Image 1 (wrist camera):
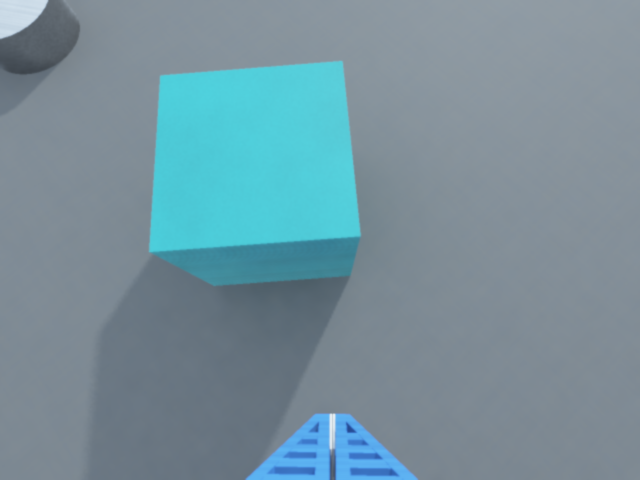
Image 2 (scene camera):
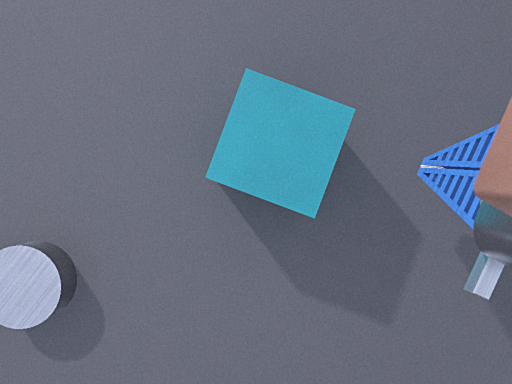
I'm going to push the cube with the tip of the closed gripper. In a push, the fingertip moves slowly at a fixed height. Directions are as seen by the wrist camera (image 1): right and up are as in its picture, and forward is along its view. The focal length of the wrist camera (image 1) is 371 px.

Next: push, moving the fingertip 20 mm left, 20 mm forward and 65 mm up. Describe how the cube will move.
It slides along with almost no turn.

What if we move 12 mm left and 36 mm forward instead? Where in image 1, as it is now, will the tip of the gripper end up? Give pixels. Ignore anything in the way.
(299, 385)
